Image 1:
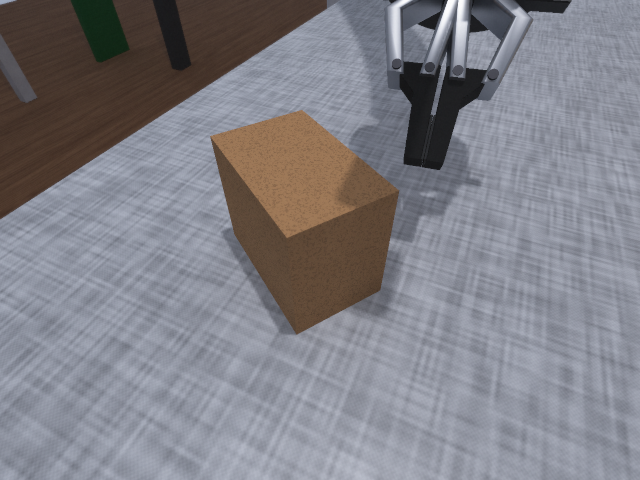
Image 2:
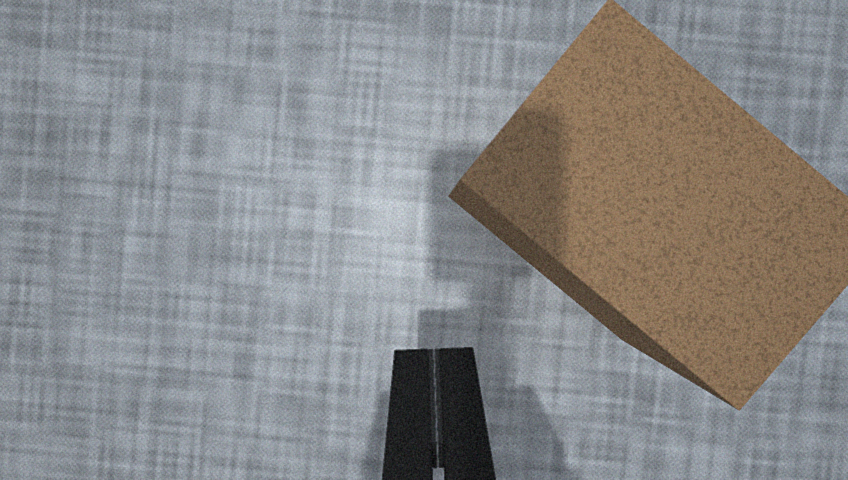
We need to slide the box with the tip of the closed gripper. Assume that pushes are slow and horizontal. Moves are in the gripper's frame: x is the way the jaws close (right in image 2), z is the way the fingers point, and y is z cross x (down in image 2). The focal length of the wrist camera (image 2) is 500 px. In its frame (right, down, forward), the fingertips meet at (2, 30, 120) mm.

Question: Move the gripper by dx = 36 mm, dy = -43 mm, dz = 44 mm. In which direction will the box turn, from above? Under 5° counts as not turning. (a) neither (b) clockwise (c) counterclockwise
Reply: b

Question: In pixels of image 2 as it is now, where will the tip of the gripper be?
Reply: (579, 101)

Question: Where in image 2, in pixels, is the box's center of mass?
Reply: (617, 210)

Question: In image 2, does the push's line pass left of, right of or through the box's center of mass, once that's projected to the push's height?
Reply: Left of it

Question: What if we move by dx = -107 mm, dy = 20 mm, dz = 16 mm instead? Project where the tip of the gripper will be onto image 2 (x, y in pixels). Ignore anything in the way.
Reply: (70, 360)

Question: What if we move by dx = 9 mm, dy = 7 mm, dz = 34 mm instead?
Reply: (460, 270)
